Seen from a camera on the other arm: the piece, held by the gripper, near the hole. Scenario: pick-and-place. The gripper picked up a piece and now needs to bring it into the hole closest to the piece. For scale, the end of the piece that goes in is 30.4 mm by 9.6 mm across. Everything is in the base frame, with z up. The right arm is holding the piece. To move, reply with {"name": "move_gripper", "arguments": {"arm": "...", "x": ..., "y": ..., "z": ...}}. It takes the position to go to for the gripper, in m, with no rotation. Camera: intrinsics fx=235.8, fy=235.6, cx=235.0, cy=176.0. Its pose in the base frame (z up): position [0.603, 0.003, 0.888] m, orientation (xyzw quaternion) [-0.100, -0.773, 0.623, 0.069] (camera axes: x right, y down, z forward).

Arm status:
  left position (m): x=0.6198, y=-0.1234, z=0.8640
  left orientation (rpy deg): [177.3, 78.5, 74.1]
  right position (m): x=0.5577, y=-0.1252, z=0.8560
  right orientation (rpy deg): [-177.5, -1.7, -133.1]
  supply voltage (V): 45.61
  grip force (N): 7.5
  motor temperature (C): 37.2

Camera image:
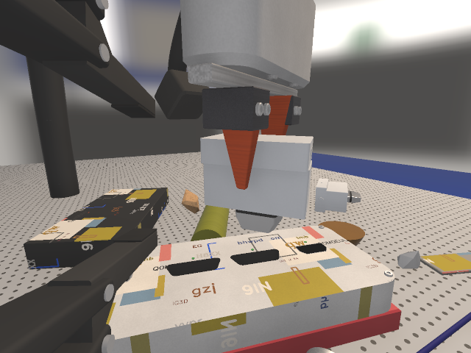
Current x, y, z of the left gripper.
x=0.6198, y=-0.1234, z=0.8640
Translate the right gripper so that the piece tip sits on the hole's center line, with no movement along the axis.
{"name": "move_gripper", "arguments": {"arm": "right", "x": 0.5561, "y": -0.1284, "z": 0.8560}}
